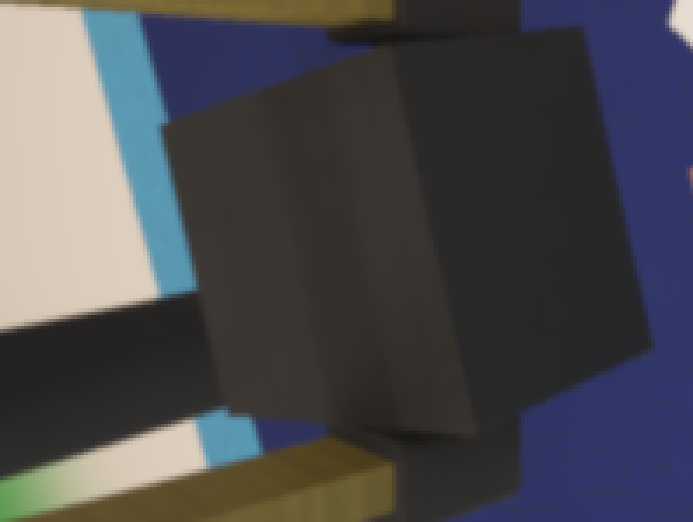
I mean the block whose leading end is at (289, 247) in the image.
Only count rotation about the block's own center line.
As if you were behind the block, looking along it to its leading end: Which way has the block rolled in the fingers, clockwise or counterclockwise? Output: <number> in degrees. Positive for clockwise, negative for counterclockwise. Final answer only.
-9
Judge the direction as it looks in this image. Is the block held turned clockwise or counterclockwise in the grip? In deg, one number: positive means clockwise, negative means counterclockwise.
-9
